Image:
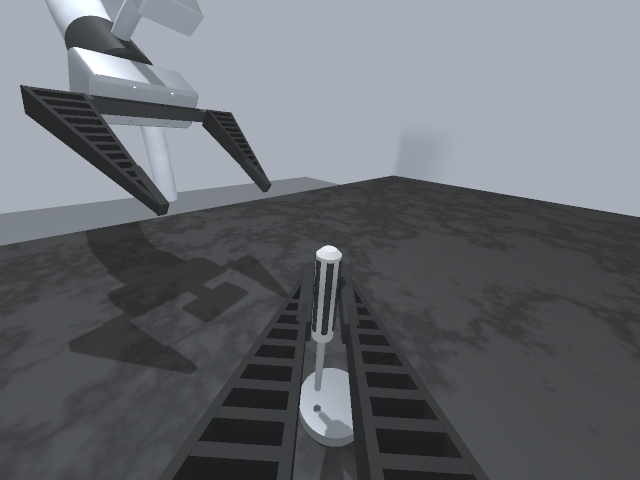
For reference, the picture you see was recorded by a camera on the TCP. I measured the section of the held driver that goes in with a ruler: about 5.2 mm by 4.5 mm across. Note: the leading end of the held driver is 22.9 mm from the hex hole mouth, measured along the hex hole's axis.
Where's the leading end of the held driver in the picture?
(317, 388)

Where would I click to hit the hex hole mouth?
(317, 408)

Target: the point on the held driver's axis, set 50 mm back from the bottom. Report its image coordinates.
(321, 336)

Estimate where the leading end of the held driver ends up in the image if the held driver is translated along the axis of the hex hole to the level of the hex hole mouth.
(315, 408)

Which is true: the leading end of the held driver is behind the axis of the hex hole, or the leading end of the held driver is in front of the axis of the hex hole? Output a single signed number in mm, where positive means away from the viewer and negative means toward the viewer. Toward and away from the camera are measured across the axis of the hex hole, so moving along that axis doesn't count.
-0.2

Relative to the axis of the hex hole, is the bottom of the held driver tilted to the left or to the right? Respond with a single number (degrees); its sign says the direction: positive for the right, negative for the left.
0

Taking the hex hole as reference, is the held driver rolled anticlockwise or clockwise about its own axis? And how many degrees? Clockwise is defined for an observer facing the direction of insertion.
Hard to tell from this view: probably between 30° clockwise and 5° anticlockwise. A closer look or another angle would help.
